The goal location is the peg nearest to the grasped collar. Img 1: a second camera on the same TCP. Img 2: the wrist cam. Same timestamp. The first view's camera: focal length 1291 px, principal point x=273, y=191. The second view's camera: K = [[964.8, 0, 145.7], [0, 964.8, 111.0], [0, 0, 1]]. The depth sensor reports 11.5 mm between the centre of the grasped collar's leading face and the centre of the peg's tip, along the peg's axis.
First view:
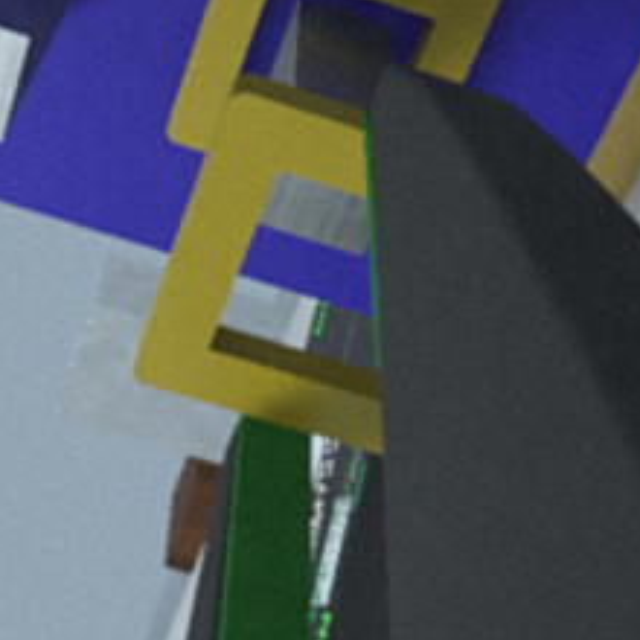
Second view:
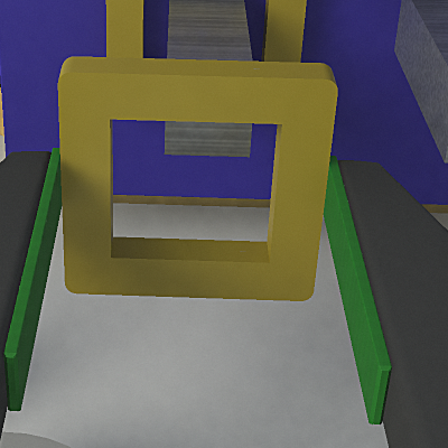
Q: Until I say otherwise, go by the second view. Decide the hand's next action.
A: It's lined up and straight, so push it straight on.
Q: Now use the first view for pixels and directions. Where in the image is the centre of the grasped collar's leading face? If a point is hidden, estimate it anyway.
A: x=346, y=269
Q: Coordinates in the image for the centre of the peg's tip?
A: x=328, y=191
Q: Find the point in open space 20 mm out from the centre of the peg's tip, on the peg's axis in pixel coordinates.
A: x=328, y=286
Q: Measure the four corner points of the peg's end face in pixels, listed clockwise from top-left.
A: x=292, y=124, x=404, y=160, x=362, y=256, x=254, y=222
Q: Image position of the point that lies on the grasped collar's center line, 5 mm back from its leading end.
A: x=346, y=295
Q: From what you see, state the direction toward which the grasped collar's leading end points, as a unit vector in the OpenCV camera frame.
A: [0.04, -0.48, 0.88]
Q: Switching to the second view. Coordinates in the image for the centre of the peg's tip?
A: x=208, y=118
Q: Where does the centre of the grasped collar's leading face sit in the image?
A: x=192, y=174
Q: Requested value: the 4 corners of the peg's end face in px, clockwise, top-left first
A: x=166, y=78, x=255, y=80, x=249, y=157, x=164, y=154
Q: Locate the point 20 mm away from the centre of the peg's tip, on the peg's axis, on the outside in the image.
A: x=211, y=190
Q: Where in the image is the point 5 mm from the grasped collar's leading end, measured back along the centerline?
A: x=192, y=193
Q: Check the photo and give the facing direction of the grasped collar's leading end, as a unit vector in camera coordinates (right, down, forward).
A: [0.04, -0.48, 0.88]
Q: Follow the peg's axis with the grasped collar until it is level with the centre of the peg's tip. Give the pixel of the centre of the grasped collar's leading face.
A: x=192, y=134
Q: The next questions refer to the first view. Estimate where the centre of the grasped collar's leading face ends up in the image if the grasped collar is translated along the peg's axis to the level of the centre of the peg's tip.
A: x=344, y=216
